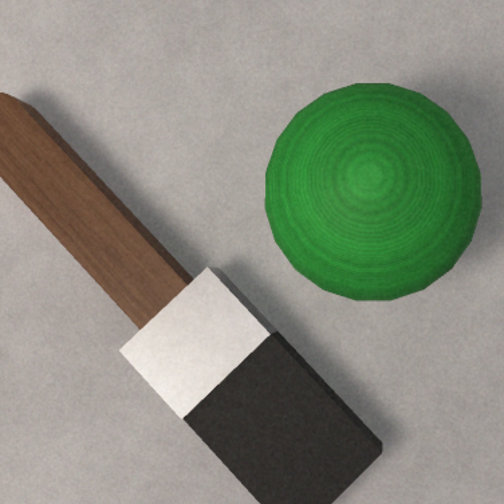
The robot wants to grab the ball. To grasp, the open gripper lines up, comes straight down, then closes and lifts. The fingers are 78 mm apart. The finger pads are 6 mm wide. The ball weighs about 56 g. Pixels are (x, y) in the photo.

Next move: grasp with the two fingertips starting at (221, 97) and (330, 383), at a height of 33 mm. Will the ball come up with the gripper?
No
